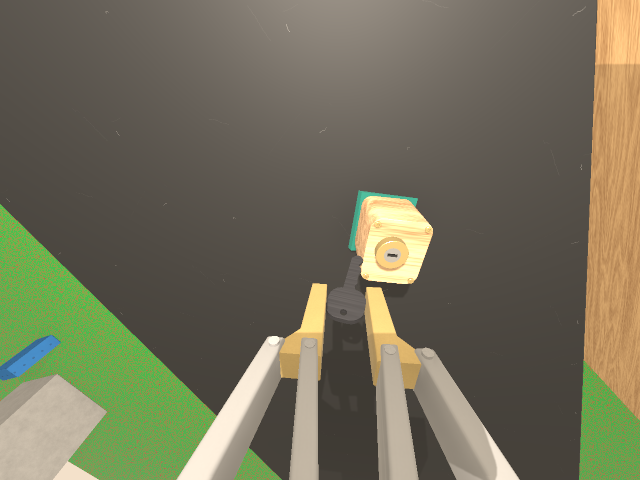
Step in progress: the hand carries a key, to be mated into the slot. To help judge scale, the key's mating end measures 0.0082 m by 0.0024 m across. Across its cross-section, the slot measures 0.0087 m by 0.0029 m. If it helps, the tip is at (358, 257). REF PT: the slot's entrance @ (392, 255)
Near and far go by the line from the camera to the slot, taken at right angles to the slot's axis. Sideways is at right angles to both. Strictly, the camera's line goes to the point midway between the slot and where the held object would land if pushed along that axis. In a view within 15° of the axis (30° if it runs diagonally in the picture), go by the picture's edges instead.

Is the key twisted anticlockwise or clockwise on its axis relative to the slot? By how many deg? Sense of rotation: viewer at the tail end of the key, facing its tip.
Can't tell exactly from this view: somewhere between 0 deg and 30 deg anticlockwise. I'd look again from closer, or from another side.

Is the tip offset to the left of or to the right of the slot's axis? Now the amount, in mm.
left, 24.5 mm

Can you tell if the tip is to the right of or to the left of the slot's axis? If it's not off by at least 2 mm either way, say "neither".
left

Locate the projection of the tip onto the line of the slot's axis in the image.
(402, 279)

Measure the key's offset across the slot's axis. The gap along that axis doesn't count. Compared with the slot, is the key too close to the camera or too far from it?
Too close

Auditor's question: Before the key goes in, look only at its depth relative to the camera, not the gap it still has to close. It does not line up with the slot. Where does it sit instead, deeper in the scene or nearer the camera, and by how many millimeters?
Nearer the camera, 30.0 mm

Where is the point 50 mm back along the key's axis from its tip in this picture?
(342, 316)

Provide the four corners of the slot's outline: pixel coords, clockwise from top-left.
(387, 253), (397, 254), (397, 257), (386, 256)

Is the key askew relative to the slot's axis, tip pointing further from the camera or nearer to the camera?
nearer

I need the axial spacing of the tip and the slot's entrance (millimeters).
33.4 mm

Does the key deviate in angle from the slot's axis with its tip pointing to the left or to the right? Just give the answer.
right

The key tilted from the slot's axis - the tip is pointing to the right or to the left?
right

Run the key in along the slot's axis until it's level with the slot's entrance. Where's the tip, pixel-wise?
(354, 234)
